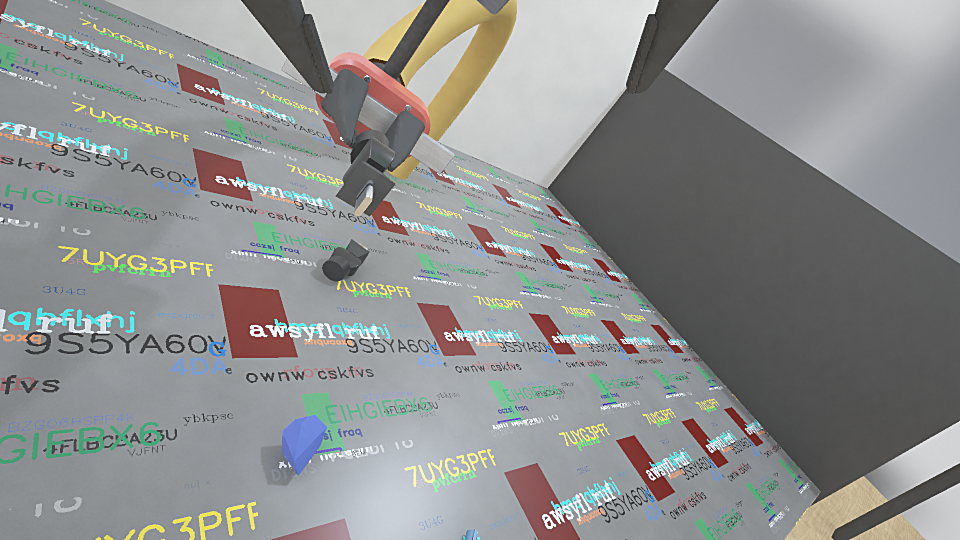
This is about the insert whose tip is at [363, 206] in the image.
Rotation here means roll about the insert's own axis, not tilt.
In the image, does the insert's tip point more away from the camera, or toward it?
Toward

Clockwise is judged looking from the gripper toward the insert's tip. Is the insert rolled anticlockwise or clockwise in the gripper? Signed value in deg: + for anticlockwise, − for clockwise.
1.7
